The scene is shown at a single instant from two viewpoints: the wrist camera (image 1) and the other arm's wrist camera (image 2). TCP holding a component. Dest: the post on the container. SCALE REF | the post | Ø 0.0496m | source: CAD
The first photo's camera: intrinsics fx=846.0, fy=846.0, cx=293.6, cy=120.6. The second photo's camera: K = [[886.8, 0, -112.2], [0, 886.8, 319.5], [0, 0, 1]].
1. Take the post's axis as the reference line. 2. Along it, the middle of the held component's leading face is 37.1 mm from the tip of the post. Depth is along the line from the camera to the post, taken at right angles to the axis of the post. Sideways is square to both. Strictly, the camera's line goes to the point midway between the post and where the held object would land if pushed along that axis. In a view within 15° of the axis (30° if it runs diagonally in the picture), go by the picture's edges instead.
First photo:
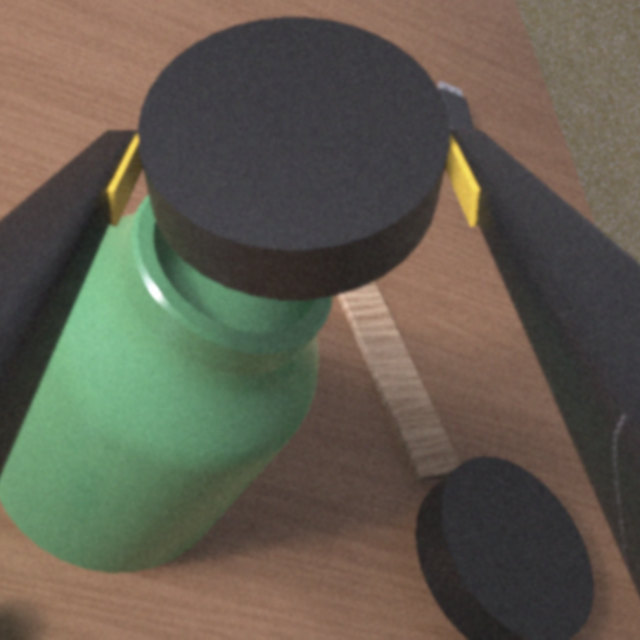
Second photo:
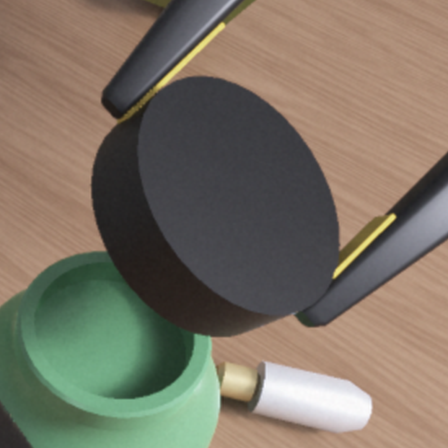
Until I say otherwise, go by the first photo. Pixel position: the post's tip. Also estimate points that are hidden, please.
(238, 254)
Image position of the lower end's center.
(294, 174)
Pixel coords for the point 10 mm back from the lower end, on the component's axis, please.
(294, 139)
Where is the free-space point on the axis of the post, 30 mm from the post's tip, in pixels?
(297, 166)
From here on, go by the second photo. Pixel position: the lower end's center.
(191, 221)
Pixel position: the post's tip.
(114, 327)
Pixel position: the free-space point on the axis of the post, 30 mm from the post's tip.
(140, 261)
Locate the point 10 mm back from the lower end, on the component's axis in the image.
(223, 202)
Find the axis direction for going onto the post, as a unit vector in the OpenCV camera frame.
[0.02, 0.51, 0.86]
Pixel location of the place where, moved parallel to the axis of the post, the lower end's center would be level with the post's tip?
(151, 307)
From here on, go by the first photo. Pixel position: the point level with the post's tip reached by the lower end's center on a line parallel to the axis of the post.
(217, 288)
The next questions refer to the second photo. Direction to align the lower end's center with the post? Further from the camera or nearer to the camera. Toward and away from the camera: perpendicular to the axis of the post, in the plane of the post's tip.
nearer
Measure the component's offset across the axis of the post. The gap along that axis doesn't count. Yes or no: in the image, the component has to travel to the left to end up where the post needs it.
Yes
